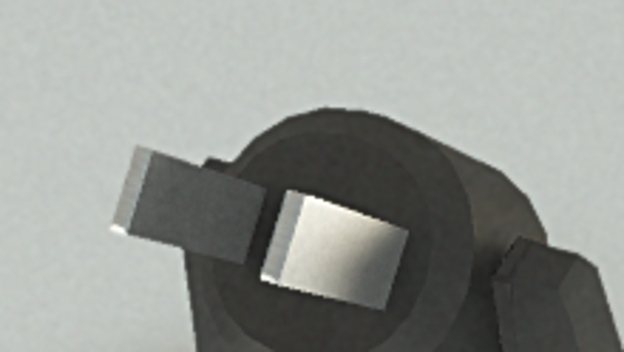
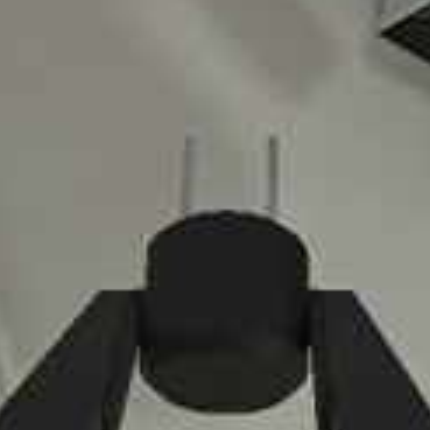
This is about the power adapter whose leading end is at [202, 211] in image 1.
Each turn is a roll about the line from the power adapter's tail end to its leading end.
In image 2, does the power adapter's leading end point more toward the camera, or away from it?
away
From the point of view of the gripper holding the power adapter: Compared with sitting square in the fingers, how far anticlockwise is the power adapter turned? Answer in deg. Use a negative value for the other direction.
1
